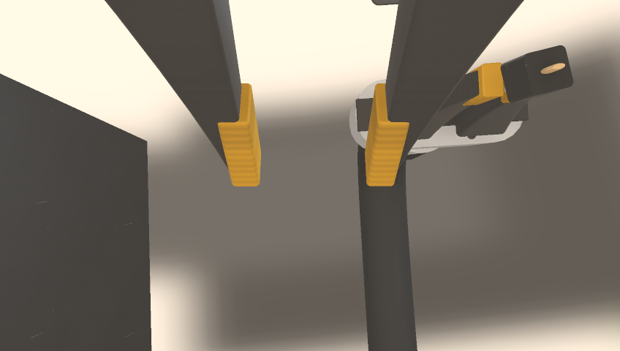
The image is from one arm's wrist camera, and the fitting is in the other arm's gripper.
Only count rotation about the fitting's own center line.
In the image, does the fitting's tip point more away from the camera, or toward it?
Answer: toward

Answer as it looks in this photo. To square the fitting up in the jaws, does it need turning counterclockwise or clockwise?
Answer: clockwise

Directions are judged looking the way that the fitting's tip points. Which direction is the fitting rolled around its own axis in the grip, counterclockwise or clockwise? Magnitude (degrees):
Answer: clockwise, 10.4 degrees
